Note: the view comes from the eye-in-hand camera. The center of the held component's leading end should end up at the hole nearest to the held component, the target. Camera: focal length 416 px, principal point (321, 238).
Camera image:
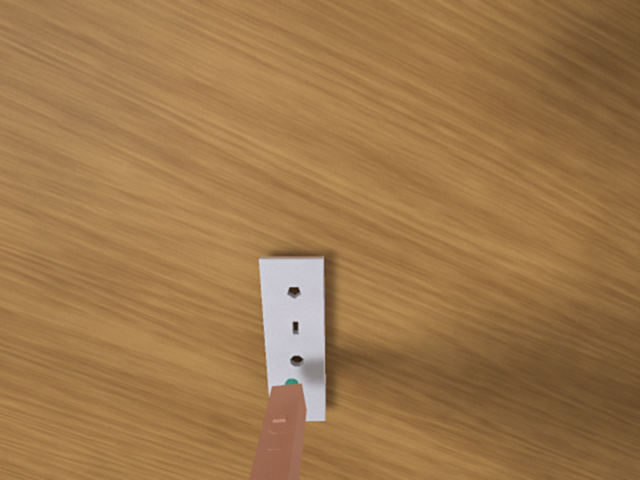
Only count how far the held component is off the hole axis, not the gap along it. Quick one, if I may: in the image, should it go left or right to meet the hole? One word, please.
right

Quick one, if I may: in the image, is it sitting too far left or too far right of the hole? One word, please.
left

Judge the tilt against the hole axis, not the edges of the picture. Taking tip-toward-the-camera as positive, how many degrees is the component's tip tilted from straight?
-3 degrees

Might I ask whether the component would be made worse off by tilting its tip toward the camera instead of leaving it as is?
No

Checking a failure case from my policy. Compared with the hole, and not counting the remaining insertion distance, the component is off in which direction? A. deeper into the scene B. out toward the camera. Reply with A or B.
A

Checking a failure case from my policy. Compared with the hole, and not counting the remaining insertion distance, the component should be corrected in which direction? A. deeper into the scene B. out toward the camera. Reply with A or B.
B

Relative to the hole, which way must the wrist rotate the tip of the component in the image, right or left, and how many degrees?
Left, 2 degrees

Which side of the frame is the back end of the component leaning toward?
Left
